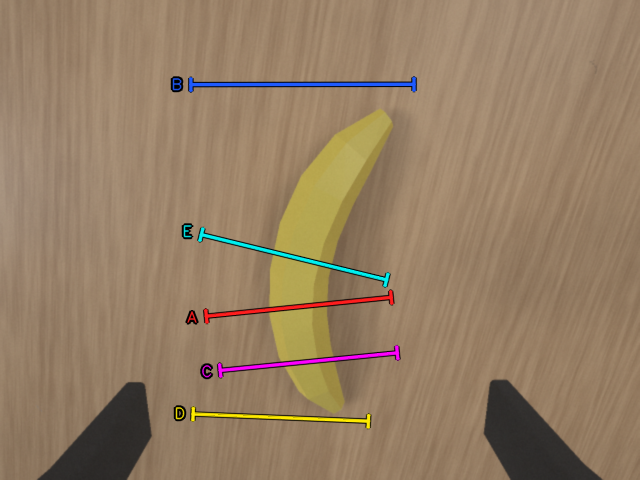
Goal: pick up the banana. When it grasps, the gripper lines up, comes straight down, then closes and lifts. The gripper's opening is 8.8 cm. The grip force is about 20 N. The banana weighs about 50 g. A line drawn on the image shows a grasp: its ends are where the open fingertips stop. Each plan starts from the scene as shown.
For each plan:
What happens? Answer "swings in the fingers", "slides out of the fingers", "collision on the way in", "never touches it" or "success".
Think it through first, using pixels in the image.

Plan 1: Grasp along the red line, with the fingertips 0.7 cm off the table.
Open fingertips: (206, 316) and (391, 297)
Way in: clear.
The fingers overlap it by 1.6 cm from their tips.
Width at the pads: 2.7 cm
Once gripped, the pads press on it about 5° from head-on.
Weight: about 50 g
Center of mass: (314, 274), 1.9 cm horizontally from the middle of where it's gripped
The pads can hold that.
Answer: success

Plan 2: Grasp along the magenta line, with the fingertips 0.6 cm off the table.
Open fingertips: (220, 370) and (397, 352)
Way in: clear.
The fingers overlap it by 1.6 cm from their tips.
Width at the pads: 2.6 cm
Once gripped, the pads press on it head-on.
Weight: about 50 g
Center of mass: (314, 274), 4.5 cm horizontally from the middle of where it's gripped
The pads can hold that.
Answer: success

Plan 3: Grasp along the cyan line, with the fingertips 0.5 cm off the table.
Open fingertips: (201, 234) and (386, 279)
Way in: clear.
The fingers overlap it by 1.8 cm from their tips.
Width at the pads: 2.6 cm
Once gripped, the pads press on it about 5° from head-on.
Weight: about 50 g
Center of mass: (314, 274), 0.7 cm horizontally from the middle of where it's gripped
The pads can hold that.
Answer: success
